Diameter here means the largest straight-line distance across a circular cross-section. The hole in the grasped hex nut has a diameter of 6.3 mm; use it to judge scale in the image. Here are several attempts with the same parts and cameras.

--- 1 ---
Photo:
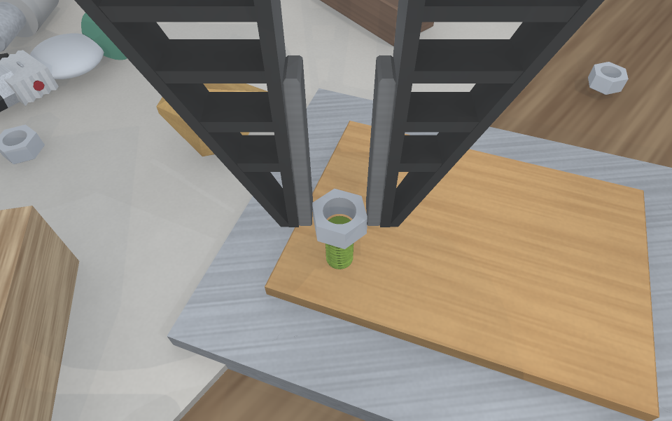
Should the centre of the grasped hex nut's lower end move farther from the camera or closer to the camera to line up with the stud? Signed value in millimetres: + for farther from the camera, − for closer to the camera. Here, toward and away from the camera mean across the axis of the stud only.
0.0
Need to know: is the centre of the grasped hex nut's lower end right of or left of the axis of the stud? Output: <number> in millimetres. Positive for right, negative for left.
0.0
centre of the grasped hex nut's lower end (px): (339, 226)
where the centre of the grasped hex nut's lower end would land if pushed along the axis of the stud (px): (339, 227)
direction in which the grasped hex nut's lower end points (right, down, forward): [0.00, 0.62, 0.79]
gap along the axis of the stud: 0.1 mm

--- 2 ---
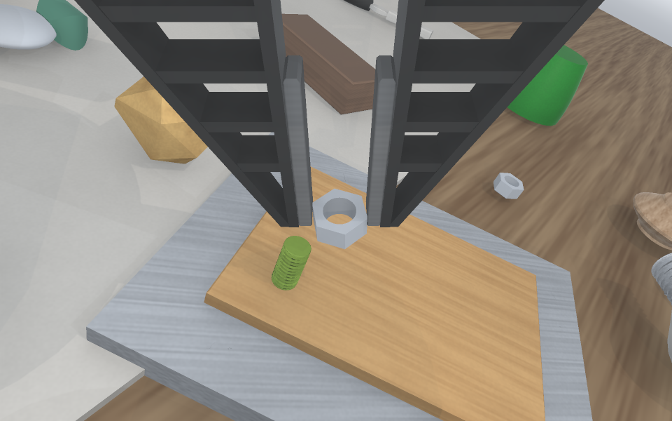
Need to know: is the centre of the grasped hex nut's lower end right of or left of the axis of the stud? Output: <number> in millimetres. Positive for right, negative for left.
6.1
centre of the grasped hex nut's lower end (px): (339, 226)
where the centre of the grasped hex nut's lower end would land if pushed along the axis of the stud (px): (327, 252)
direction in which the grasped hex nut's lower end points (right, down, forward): [0.00, 0.62, 0.79]
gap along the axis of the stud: 7.9 mm

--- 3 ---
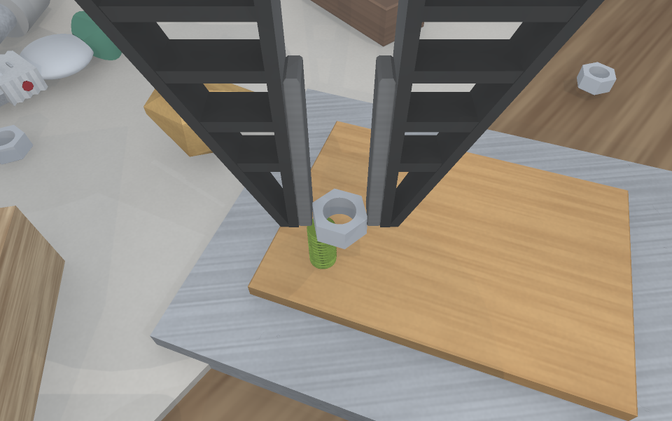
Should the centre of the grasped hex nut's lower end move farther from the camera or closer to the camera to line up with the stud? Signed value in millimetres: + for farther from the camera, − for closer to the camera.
0.3
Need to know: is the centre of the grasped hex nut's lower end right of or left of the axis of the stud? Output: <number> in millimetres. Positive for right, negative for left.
3.6
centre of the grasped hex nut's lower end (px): (339, 226)
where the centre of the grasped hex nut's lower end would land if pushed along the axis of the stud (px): (339, 227)
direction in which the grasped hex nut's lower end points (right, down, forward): [0.00, 0.62, 0.79]
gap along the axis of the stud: 0.4 mm

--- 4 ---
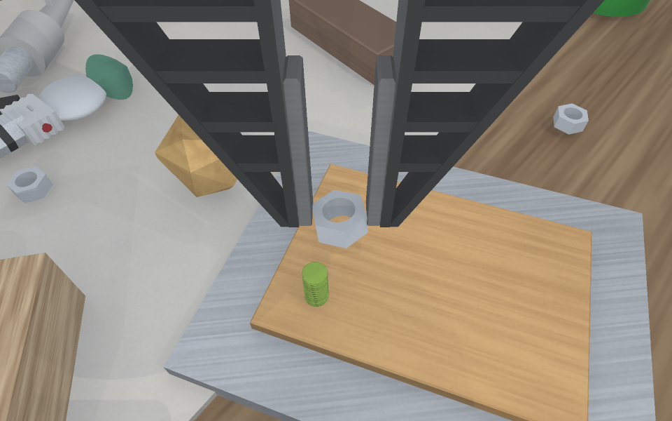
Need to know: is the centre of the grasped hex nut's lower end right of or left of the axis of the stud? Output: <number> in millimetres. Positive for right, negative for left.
5.9
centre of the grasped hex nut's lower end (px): (341, 227)
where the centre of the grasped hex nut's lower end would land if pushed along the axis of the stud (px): (340, 271)
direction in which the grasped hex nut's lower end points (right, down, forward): [0.09, 0.69, 0.72]
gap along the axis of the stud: 16.8 mm

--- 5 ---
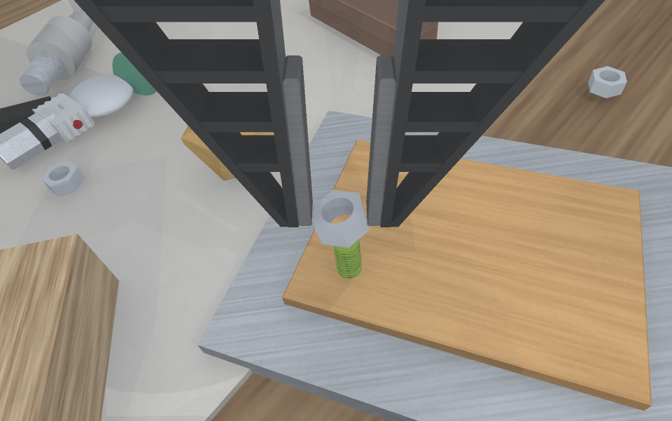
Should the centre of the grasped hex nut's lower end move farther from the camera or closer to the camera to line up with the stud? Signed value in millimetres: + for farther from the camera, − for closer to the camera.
3.6
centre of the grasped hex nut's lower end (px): (343, 227)
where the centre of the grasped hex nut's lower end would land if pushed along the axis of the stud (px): (347, 254)
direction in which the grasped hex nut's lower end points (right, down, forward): [0.24, 0.64, 0.73]
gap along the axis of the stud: 9.6 mm

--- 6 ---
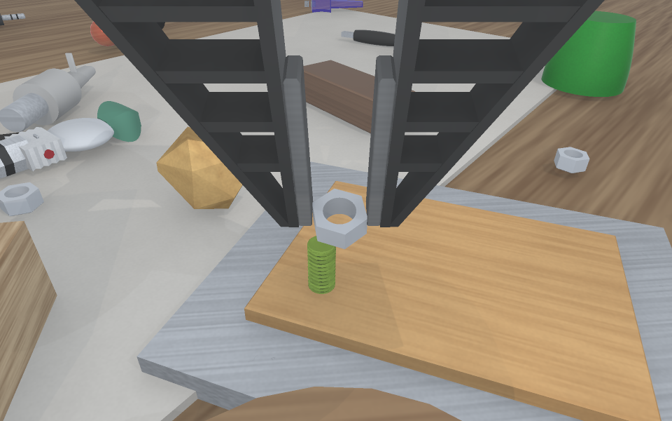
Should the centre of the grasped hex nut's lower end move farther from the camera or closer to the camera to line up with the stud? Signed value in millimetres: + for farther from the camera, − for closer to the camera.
0.2
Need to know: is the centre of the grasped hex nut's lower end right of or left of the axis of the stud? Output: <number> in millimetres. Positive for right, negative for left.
3.5
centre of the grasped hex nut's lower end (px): (339, 226)
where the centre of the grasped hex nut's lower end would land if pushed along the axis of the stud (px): (339, 244)
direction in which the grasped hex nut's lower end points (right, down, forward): [0.00, 0.62, 0.79]
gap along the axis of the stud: 4.3 mm
